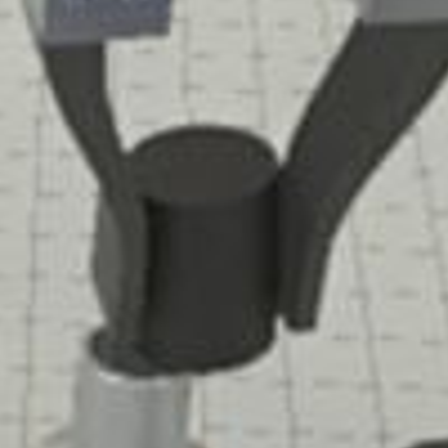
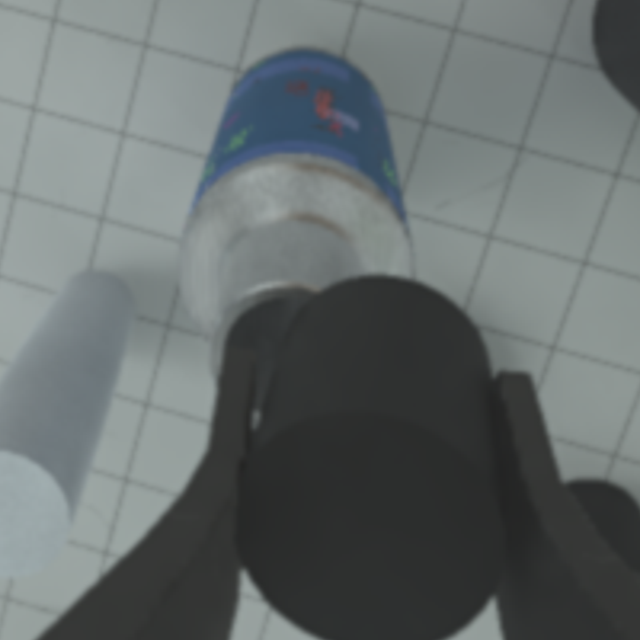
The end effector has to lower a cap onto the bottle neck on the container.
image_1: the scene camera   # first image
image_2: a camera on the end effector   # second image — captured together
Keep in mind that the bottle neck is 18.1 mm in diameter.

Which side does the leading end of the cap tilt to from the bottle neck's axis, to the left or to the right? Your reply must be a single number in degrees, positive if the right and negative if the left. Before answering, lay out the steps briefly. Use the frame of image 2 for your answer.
Leading end at [384, 371]
20 mm back along its center line: [372, 472]
If it were straight, that would be at [395, 474]
The difference has a component of 22.6 px to the left
At about 11.19 px/mm, that's 22.6 / 11.19 = 2.0 mm
Its rear end leans asin(2.0 / 20) = 6° that way, so its leading end points to the right
So: 6

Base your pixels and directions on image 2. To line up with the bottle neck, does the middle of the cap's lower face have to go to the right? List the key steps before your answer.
Leading end at [384, 371], bottle neck at [289, 359]
Gap along the axis ≈ 1.6 mm
Pushed straight on, it lands at [383, 364]
Its miss has a component of 94.2 px to the right
Scale that way ≈ 9.23 px/mm
Offset = 94.2 / 9.23 = 10.2 mm
So: No
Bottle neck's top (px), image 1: [135, 347]
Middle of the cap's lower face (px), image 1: [202, 332]
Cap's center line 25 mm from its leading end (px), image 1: [200, 191]
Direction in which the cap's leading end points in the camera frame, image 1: [0.11, 0.80, 0.59]
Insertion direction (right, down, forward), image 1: [0.01, 0.81, 0.59]
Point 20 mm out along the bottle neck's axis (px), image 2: [282, 458]
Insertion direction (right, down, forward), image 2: [0.13, -0.22, 0.97]
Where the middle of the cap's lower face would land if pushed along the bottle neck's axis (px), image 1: [201, 341]

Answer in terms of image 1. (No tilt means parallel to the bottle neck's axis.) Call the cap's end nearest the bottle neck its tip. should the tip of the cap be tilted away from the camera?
no

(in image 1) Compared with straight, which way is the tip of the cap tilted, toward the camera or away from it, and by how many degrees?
Away from the camera, 2°
